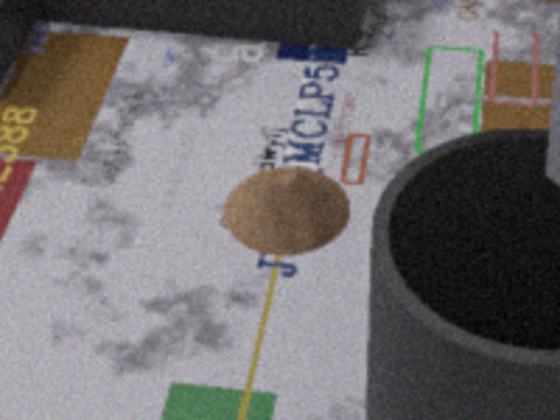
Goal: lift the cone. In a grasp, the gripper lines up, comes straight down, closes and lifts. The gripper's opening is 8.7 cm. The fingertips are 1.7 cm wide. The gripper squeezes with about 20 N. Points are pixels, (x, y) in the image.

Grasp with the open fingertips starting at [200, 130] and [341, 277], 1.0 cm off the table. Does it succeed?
No.
